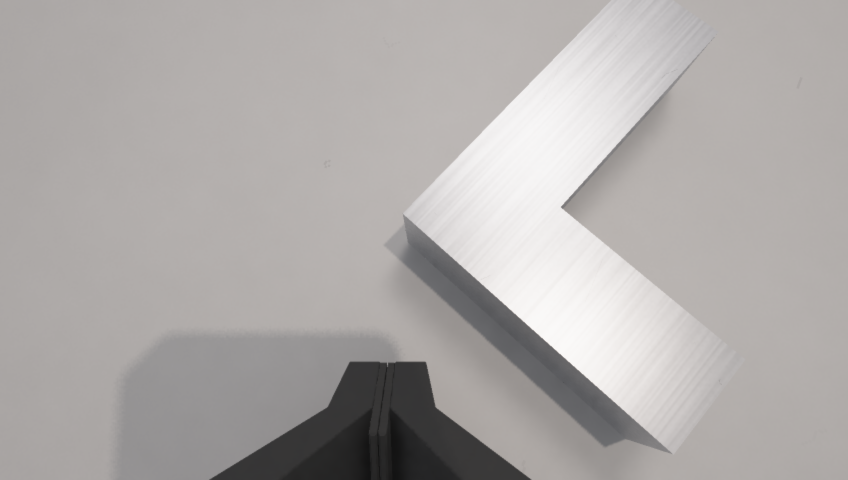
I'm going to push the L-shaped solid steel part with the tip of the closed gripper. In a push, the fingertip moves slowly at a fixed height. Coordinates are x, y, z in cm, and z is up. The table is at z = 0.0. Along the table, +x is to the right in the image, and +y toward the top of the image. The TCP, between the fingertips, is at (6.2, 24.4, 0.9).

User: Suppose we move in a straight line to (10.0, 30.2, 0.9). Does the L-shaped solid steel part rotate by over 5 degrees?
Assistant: Yes.

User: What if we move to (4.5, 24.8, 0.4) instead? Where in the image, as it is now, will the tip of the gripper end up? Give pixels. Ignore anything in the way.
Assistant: (321, 378)
